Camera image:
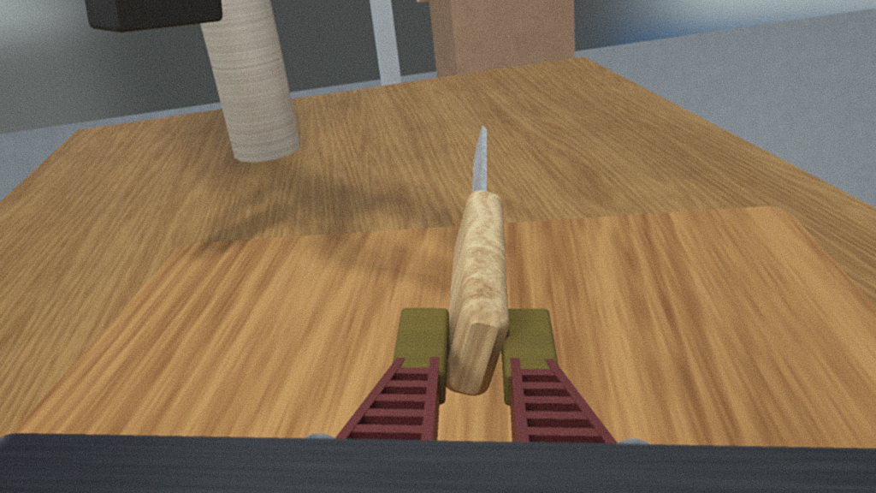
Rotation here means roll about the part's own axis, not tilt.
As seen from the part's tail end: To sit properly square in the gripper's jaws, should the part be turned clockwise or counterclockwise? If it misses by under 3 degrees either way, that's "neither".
counterclockwise
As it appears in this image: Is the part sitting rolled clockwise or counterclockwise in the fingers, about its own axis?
clockwise
